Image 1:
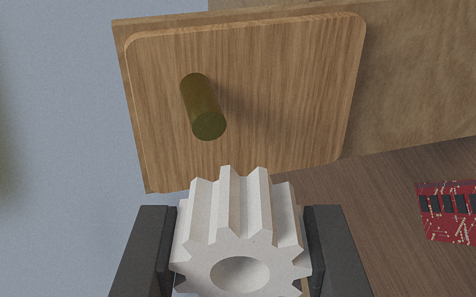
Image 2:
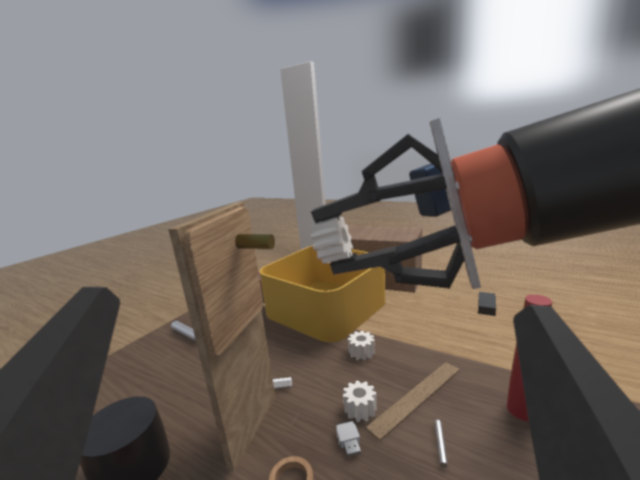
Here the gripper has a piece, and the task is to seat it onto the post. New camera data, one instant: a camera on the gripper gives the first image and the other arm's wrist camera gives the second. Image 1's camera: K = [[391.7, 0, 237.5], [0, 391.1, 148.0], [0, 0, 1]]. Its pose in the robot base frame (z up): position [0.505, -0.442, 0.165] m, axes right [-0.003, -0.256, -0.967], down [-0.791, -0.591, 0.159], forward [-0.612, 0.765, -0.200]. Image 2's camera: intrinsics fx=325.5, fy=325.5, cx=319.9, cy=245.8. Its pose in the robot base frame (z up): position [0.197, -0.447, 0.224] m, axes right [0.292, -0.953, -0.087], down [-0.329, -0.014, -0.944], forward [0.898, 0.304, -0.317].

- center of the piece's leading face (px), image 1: (239, 211)
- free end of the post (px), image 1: (209, 126)
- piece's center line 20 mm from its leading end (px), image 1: (239, 272)
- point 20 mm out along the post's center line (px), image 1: (222, 161)
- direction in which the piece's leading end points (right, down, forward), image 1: [0.00, -0.59, 0.81]
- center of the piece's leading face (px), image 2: (320, 242)
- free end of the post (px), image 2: (271, 241)
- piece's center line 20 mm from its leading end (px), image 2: (344, 236)
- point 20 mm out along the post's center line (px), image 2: (294, 242)
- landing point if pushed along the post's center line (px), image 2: (271, 242)
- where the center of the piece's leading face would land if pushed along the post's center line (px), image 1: (209, 128)

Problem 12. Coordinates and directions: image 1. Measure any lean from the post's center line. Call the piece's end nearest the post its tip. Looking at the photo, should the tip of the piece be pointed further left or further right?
It should be pointed further left.

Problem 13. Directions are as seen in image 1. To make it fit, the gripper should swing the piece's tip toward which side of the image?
Left

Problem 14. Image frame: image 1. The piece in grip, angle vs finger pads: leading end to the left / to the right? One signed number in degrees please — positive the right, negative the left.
0

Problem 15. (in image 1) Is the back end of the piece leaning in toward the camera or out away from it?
toward

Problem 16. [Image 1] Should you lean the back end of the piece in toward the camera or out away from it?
away

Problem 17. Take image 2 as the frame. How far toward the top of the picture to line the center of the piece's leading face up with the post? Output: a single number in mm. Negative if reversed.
0.2
